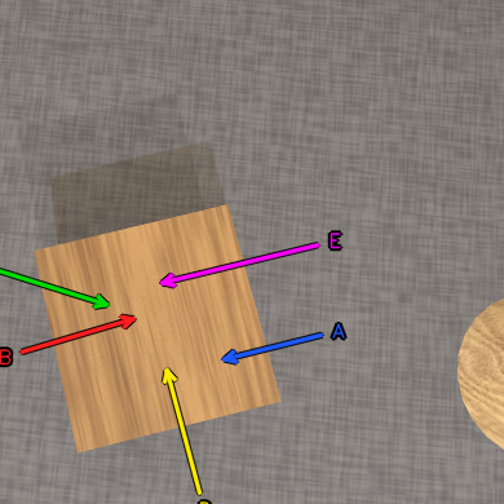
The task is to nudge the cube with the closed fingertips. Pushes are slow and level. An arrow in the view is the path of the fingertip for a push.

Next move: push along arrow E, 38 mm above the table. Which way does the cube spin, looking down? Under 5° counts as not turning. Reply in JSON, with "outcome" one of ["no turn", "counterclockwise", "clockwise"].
{"outcome": "counterclockwise"}
